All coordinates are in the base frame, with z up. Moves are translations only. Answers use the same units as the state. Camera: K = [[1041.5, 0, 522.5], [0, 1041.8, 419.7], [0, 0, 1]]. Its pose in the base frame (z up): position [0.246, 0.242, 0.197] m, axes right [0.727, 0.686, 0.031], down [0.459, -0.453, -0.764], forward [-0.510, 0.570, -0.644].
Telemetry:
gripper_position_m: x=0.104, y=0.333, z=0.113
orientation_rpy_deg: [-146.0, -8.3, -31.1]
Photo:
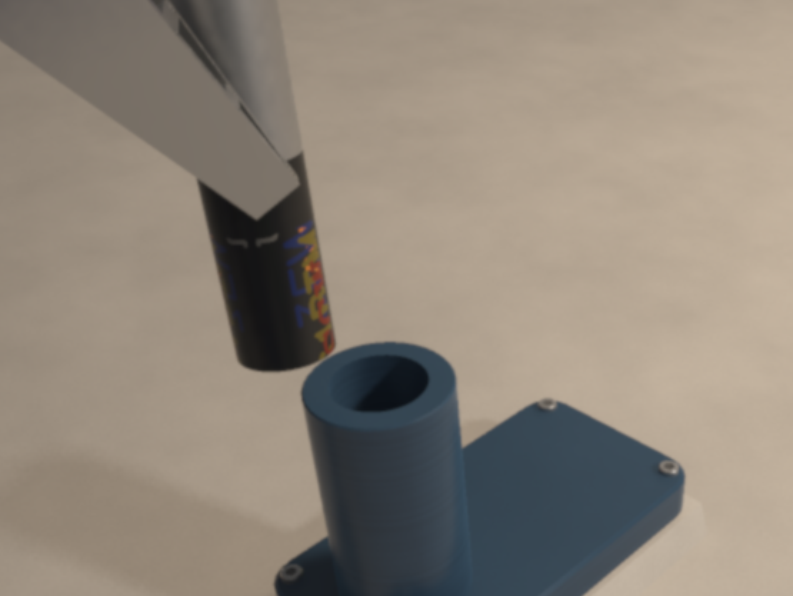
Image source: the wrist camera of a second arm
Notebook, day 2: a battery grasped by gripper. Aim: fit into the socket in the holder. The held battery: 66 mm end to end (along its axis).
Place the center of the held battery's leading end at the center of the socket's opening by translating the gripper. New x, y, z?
x=0.114, y=0.346, z=0.104
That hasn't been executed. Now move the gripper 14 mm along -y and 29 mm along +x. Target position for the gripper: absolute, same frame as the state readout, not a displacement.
x=0.133, y=0.319, z=0.113
